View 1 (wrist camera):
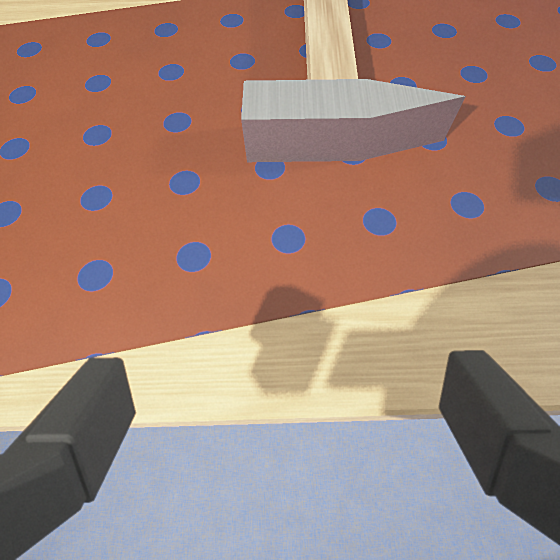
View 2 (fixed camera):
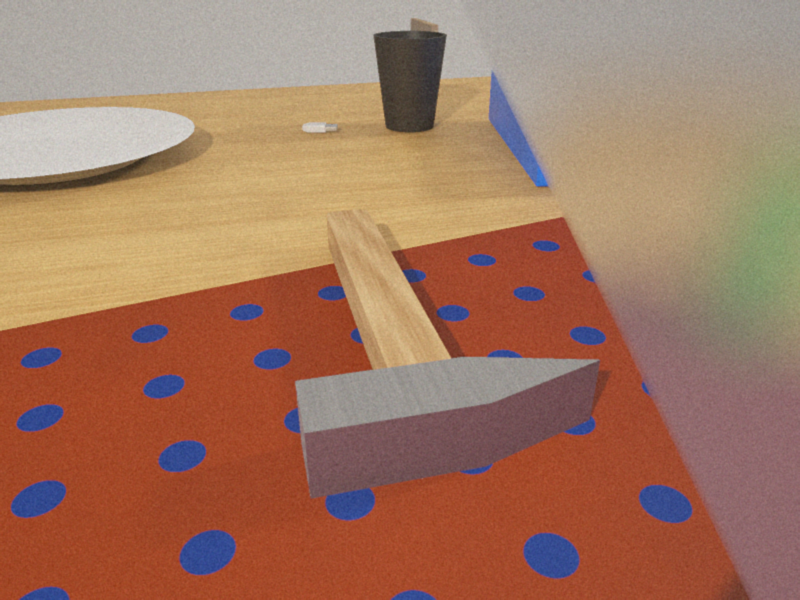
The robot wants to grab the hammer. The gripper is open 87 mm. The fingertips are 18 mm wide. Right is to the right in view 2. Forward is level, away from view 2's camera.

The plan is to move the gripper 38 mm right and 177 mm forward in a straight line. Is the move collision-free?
Yes
